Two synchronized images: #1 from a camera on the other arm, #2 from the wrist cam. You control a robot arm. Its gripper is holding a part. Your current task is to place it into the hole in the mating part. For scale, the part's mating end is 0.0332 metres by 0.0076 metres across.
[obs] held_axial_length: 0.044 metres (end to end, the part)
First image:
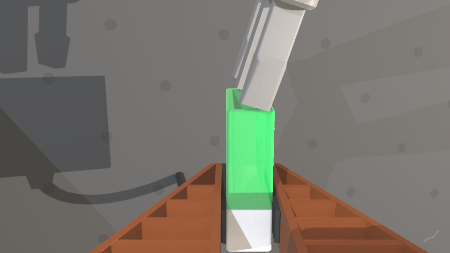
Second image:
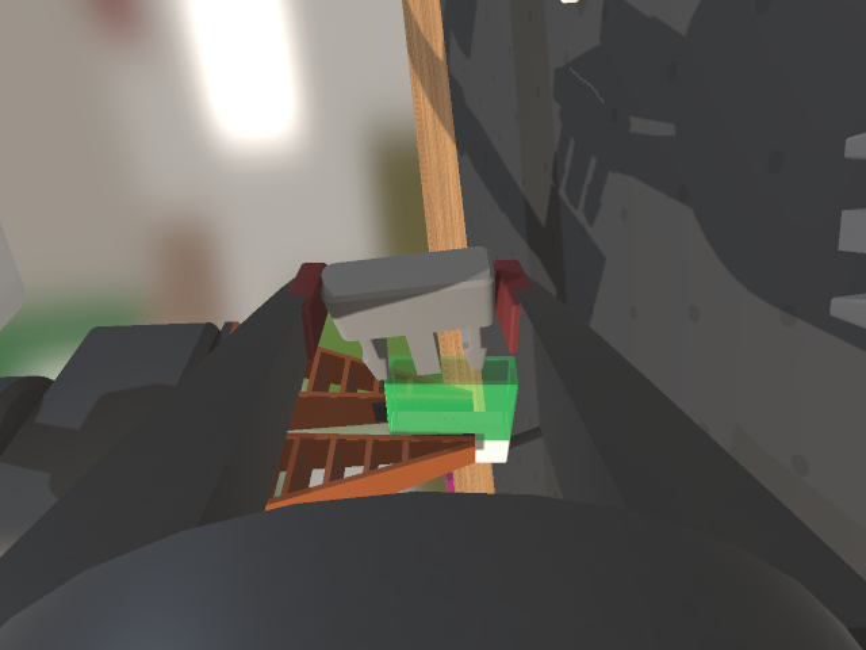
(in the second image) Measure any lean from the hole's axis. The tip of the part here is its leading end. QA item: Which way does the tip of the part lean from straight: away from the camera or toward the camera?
The tip leans 17° away from the camera.
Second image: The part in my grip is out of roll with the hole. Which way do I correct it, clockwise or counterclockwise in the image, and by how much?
Clockwise, by 4°.
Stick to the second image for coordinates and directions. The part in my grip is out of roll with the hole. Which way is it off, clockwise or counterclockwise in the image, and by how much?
Counterclockwise, by 4°.
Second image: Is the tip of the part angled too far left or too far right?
Too far right
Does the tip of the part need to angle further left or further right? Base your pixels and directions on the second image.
Further left
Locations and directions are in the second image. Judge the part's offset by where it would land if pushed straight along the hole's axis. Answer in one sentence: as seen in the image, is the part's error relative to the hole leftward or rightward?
Its error is leftward.
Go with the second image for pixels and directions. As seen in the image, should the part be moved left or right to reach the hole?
Right
